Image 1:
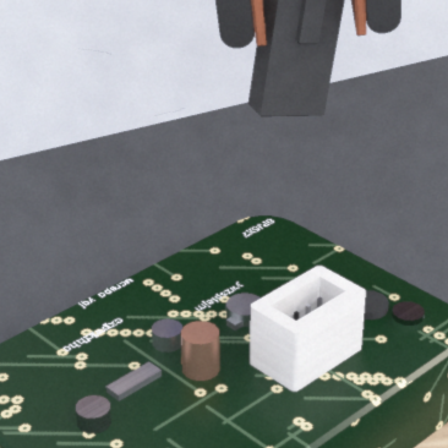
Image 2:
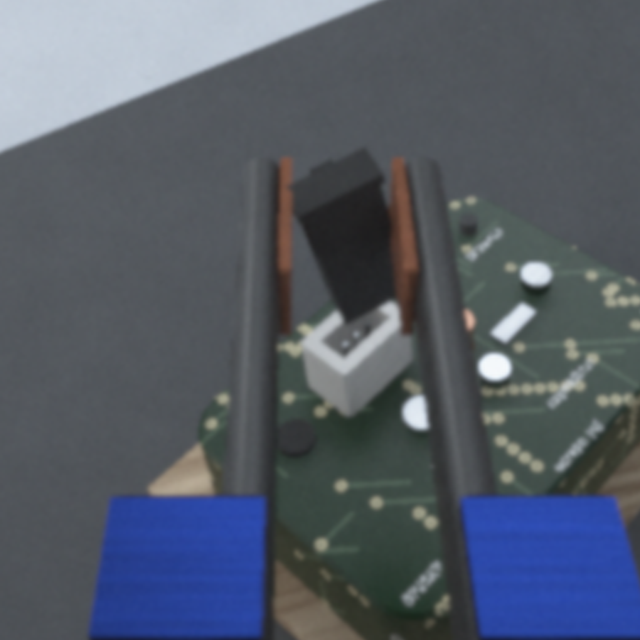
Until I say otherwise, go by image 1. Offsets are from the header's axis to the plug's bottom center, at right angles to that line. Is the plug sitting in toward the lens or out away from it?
out
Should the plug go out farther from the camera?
No
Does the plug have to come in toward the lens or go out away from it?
in
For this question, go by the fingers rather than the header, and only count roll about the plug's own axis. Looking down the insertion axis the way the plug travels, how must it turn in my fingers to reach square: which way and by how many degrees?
Clockwise, 23 degrees
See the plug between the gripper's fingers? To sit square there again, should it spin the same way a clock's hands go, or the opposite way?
It should spin the same way as a clock's hands, by 23°.
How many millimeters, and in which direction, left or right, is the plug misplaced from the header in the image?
5.1 mm, left
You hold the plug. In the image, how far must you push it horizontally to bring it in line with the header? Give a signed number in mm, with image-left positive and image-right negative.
-5.1 mm
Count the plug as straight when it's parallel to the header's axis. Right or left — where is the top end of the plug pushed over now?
It is pushed over to the right.
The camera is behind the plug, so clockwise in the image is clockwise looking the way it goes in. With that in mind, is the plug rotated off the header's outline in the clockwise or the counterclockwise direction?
It's rotated off in the clockwise direction.
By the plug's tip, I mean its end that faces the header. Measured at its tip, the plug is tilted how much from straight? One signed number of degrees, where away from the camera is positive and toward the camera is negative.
-7°
